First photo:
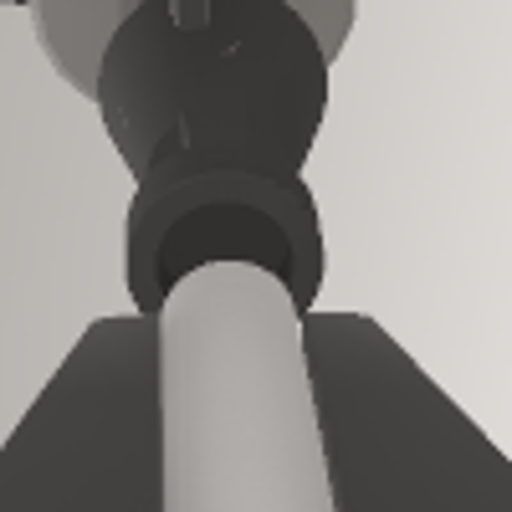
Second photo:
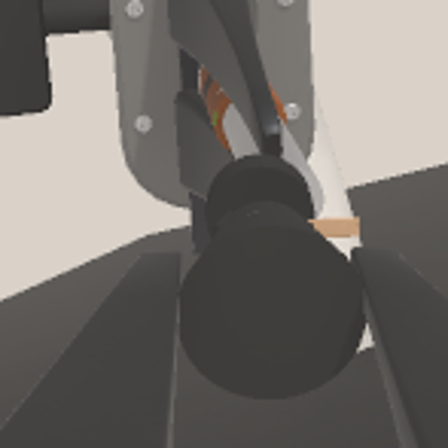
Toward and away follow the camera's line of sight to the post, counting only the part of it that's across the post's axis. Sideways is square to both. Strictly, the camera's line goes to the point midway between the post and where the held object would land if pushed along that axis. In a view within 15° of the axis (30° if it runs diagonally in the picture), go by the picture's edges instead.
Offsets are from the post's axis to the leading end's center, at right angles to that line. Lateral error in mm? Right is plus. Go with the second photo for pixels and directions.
-5.2 mm
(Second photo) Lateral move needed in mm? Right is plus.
5.2 mm
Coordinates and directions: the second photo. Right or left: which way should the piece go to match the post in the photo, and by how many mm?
Right, 5.2 mm
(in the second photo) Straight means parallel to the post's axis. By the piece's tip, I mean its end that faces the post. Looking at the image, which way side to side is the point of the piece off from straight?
Right
